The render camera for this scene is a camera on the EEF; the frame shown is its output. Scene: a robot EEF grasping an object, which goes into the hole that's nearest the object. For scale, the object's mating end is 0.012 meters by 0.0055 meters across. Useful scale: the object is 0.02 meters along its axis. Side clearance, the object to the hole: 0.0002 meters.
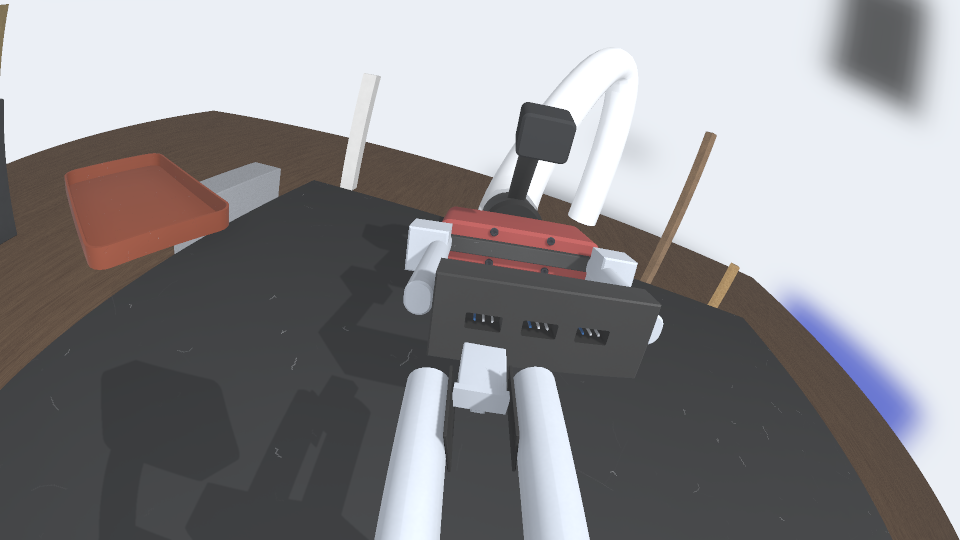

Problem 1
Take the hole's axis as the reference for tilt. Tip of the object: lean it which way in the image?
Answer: Left

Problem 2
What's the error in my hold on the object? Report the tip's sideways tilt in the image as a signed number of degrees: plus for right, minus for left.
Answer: 2°

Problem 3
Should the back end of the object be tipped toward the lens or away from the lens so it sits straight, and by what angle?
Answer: Toward the lens, 4°

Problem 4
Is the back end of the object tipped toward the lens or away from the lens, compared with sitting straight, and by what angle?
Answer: Away from the lens, 4°

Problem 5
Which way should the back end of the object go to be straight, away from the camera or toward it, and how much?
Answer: Toward the camera, 4 degrees.

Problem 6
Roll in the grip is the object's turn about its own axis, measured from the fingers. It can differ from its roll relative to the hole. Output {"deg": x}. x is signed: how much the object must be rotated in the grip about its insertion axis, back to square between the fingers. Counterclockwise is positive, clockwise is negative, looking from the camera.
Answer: {"deg": 11}
